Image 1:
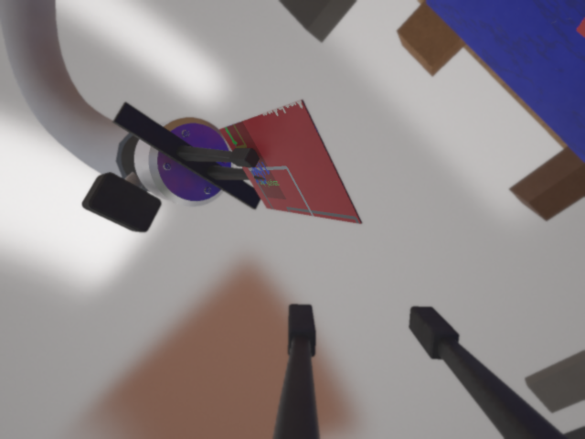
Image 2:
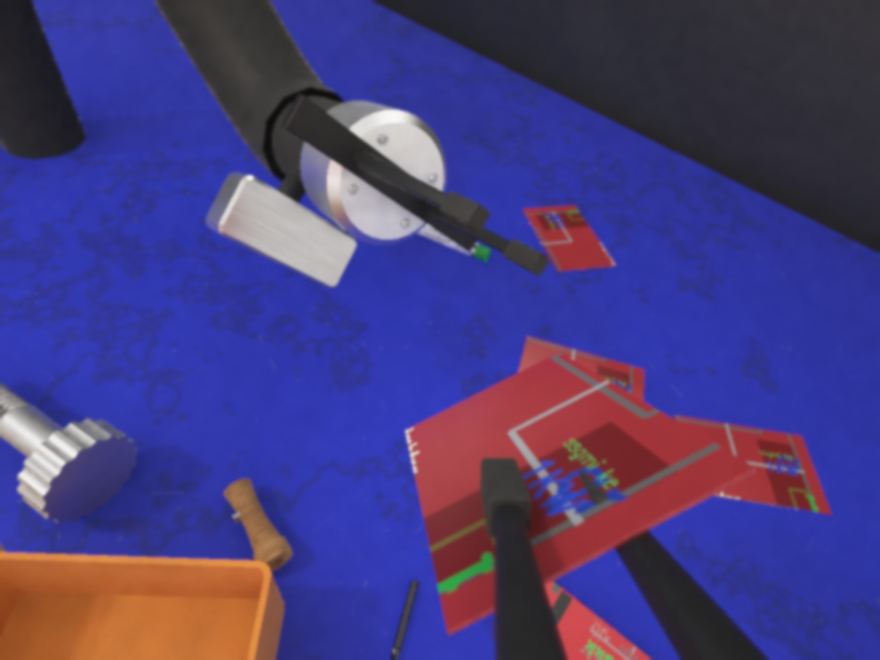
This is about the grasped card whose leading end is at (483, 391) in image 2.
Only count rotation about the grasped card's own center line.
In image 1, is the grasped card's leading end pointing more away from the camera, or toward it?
Toward
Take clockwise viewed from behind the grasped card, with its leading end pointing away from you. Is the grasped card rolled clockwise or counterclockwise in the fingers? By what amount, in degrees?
Counterclockwise, 27 degrees
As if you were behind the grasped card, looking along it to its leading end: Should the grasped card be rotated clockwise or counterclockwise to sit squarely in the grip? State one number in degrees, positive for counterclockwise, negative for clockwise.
-27
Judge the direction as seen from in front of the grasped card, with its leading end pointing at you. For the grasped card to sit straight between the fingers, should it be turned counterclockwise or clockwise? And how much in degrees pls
Counterclockwise, 27 degrees
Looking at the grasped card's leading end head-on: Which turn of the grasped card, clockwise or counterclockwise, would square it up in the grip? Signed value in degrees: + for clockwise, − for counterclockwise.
-27
